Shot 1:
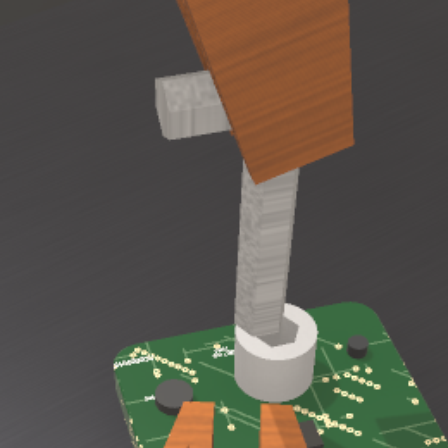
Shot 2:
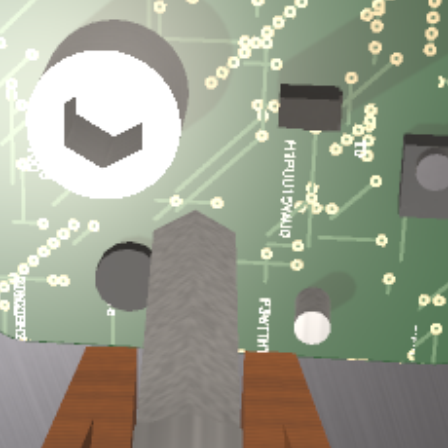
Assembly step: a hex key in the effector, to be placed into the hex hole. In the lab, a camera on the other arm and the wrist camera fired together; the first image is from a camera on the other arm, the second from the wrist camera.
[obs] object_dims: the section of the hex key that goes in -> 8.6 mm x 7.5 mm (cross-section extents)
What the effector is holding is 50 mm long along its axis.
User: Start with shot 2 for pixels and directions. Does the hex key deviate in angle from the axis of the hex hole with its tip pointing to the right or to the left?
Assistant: Left

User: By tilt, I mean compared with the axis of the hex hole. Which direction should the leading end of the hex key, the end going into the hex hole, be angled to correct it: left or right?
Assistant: right

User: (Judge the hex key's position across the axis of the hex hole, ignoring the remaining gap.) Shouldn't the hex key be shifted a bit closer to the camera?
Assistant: Yes

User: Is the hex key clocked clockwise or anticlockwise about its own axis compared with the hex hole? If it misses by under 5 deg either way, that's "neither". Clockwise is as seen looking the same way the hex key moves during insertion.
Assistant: neither
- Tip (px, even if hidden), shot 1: (258, 320)
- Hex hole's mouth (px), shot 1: (276, 330)
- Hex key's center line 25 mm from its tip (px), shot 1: (268, 206)
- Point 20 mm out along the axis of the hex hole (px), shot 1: (282, 246)
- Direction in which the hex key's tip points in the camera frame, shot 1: [0.00, 0.61, 0.79]
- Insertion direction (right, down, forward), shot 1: [0.01, 0.65, 0.76]
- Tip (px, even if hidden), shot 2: (193, 251)
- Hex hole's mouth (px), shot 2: (103, 126)
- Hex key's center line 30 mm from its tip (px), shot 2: (189, 398)
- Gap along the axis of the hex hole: 13.8 mm
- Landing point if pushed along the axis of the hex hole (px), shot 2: (203, 199)
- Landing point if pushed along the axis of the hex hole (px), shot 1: (255, 376)
